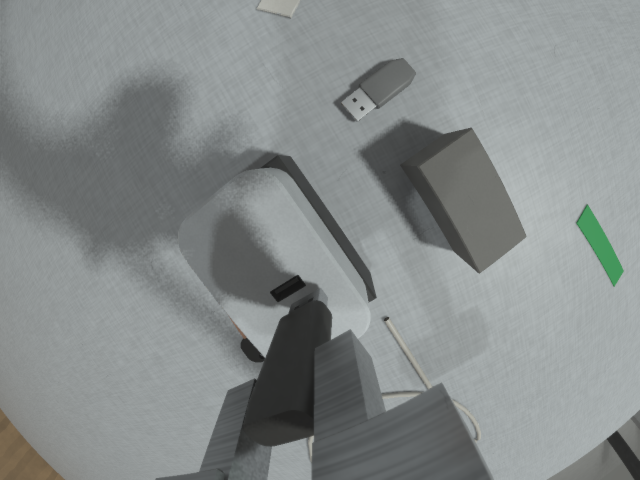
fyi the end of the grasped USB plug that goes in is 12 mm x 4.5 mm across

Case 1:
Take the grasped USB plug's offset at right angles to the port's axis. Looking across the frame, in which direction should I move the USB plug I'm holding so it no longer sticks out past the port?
To the left.
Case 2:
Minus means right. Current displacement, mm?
-8 mm
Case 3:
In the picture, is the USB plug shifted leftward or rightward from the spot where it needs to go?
It's shifted rightward.
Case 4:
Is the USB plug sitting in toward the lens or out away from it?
out
